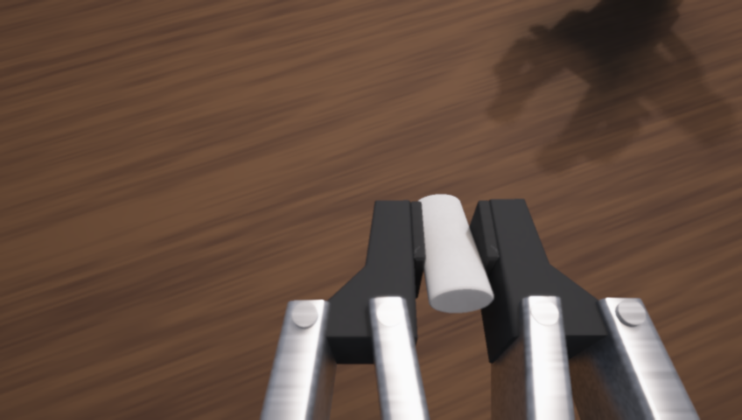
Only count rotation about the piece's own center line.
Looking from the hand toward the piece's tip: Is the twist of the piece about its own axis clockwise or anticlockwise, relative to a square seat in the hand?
Anticlockwise
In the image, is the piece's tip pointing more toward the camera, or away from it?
Away
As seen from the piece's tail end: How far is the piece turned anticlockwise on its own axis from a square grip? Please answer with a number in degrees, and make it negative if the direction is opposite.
5
